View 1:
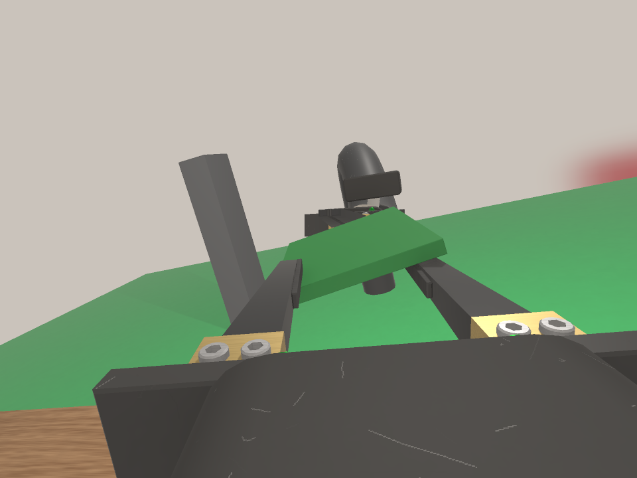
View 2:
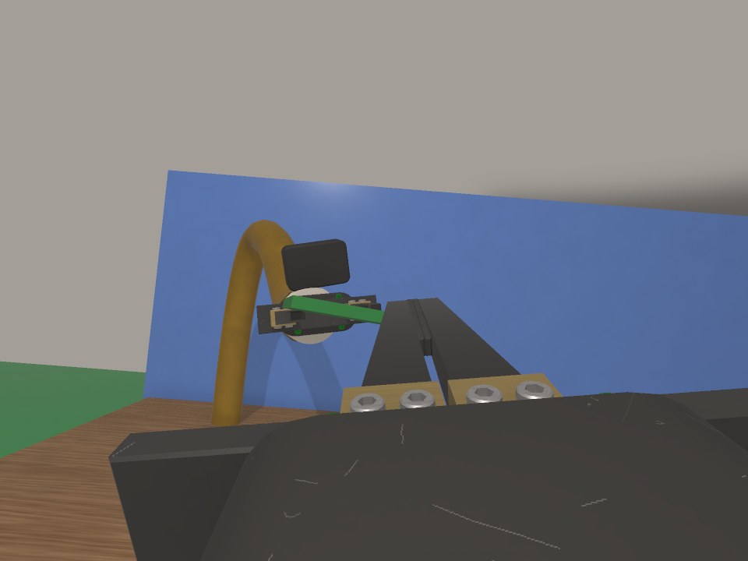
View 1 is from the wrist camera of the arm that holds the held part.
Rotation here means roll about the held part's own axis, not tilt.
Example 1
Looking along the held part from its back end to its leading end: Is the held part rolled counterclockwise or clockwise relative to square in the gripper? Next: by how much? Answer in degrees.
15° counterclockwise
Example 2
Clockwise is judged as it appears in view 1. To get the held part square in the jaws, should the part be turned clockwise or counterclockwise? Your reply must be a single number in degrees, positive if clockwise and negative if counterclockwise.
15
